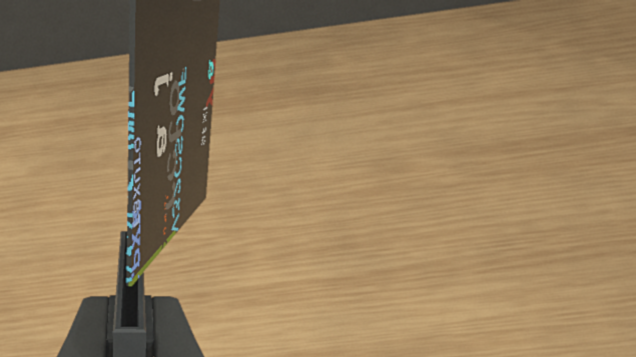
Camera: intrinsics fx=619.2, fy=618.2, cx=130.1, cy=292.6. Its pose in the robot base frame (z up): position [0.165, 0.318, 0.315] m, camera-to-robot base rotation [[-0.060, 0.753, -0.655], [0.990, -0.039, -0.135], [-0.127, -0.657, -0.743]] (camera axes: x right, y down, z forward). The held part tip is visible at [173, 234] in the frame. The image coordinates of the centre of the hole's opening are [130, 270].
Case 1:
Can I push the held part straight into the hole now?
No. Tilt the held part's back end 4° away from the viewer, pivoting on its leading end. Twist it 20° anticlockwise, as seen from its back end. Shift the held part 0.89 cm to the left. Then push it straight in.

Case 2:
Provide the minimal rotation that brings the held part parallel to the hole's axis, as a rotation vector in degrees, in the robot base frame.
[1, -3, 1]

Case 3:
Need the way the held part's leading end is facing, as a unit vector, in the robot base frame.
[0.39, -0.11, -0.92]

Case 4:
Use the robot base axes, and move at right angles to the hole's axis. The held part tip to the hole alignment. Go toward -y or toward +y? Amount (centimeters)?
-y, 0.89 cm
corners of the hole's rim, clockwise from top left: [125, 231], [137, 231], [138, 327], [120, 326]
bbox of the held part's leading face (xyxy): [129, 199, 204, 284]
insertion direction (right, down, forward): [0.00, 0.92, 0.38]
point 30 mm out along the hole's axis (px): [130, 126]
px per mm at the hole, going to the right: 4.7
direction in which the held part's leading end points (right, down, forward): [-0.01, 0.90, 0.44]
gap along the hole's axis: 0.81 cm
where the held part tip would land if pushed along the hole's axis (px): [172, 271]
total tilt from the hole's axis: 4°
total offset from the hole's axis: 0.89 cm
